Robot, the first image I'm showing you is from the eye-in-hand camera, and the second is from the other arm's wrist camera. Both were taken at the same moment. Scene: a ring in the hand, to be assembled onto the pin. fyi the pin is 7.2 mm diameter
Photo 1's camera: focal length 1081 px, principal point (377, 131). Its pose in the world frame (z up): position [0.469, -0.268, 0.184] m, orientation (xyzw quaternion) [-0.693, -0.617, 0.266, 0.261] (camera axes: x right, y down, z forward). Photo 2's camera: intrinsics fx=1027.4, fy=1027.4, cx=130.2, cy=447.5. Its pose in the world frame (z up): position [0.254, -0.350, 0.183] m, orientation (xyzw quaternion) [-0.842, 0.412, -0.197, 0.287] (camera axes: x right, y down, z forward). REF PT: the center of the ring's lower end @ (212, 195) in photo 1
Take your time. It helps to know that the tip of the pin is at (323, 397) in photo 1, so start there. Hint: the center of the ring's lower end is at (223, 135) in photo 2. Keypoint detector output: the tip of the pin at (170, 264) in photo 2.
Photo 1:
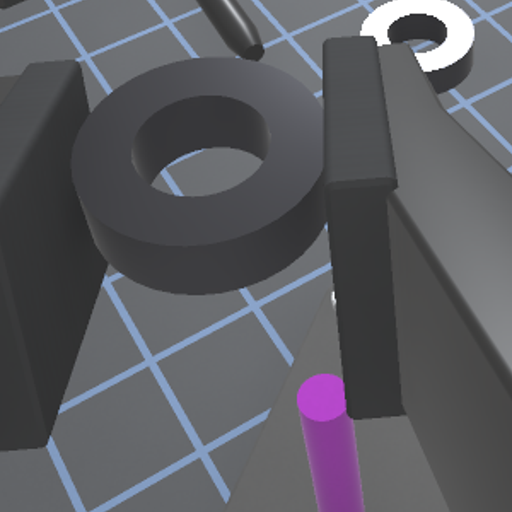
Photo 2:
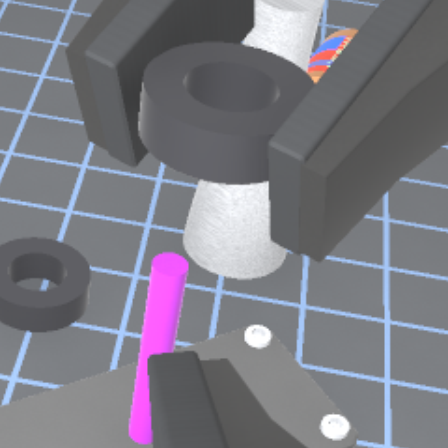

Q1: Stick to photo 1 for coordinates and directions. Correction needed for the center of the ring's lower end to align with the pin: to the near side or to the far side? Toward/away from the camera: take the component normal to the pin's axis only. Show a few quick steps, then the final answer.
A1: Photo 1: bottom at (212, 195), pin at (323, 397)
Photo 2: bottom at (223, 135), pin at (170, 264)
Let g be the gap along the axis, d the offset away from photo 1's camera, and s the offset to the right in photo 1
s ≈ -8.4 mm
In photo 1 it looks 24.3 mm out along the axis: 0.51 g + 0.86 d + 0.05 s = 24.3
In photo 2 it looks 21.7 mm out along the axis: 0.78 g - 0.59 d + 0.22 s = 21.7
Solving: g = 35.9 mm, d = 7.5 mm
So: near side

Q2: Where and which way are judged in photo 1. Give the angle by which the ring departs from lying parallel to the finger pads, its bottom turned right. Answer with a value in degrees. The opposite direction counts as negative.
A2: -1
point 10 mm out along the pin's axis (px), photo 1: (316, 357)
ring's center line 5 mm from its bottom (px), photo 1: (206, 166)
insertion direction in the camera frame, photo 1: [0.05, 0.69, 0.72]
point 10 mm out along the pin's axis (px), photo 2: (177, 222)
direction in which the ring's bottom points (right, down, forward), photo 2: [-0.08, 0.66, 0.75]
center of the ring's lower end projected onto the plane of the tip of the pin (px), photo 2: (192, 302)
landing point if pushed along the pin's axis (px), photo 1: (253, 364)
